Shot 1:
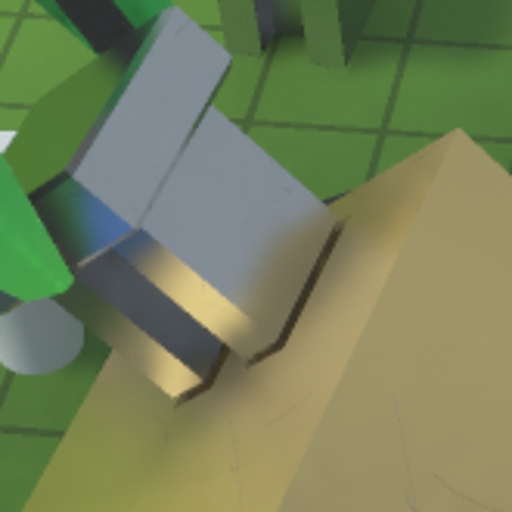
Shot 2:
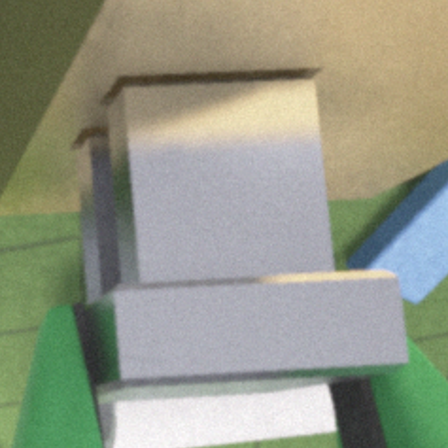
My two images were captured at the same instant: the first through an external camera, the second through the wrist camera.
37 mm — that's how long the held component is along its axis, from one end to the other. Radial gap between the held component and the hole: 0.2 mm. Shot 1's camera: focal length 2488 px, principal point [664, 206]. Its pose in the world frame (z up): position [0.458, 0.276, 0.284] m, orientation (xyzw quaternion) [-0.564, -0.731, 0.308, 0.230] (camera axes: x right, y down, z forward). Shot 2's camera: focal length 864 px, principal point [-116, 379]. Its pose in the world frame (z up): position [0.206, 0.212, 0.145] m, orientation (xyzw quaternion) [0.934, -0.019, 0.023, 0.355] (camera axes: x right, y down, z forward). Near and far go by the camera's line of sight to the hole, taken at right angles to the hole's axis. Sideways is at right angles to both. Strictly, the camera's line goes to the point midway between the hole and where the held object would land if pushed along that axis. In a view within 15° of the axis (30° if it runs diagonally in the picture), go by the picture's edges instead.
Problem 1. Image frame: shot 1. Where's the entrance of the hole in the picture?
[261, 311]
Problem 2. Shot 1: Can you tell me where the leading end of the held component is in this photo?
[260, 310]
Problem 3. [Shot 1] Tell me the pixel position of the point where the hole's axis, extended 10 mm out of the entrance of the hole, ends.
[207, 265]
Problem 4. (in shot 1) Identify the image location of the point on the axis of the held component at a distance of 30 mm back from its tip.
[92, 168]
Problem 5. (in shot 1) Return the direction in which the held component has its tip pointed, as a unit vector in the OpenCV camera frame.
[0.67, 0.63, 0.39]
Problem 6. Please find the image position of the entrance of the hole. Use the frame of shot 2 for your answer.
[182, 113]
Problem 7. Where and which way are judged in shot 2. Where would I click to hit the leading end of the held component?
[183, 115]
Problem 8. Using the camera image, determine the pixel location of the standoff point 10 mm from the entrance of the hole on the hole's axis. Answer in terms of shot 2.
[189, 185]
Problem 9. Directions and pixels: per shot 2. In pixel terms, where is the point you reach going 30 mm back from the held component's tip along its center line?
[203, 336]
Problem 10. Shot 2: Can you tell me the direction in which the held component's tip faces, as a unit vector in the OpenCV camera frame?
[-0.06, -0.99, 0.09]
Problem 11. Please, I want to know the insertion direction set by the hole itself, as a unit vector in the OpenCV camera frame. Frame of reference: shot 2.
[-0.05, -0.99, 0.09]
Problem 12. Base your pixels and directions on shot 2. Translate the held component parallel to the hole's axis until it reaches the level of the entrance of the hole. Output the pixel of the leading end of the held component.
[182, 113]
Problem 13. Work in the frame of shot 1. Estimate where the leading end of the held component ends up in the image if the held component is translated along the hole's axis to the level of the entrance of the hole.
[261, 311]
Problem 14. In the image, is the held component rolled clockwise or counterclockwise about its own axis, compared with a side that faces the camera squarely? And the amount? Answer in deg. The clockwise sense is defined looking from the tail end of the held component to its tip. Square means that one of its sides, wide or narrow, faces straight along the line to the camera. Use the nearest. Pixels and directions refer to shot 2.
clockwise, 22°
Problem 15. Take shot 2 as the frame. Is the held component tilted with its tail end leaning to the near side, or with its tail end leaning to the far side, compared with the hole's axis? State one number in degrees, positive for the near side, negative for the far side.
0
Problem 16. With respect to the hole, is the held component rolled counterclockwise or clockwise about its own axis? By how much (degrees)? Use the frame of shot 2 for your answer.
0°
